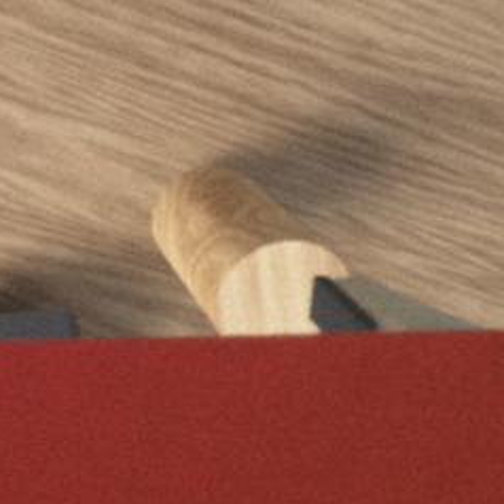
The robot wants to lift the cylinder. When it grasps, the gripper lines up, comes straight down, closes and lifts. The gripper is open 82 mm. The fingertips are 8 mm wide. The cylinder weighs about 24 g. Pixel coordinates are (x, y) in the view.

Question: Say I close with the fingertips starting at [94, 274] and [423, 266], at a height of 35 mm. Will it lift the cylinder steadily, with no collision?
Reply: Yes.
